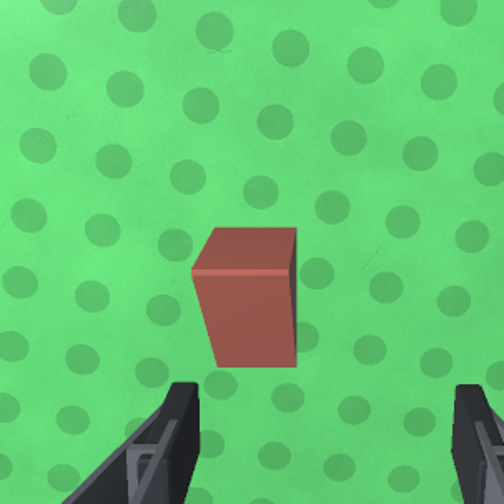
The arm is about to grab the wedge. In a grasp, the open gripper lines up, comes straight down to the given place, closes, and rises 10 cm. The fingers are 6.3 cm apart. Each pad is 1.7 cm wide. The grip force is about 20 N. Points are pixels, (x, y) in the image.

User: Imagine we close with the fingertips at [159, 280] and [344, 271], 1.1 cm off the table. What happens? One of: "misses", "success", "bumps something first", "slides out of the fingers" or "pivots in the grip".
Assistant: success
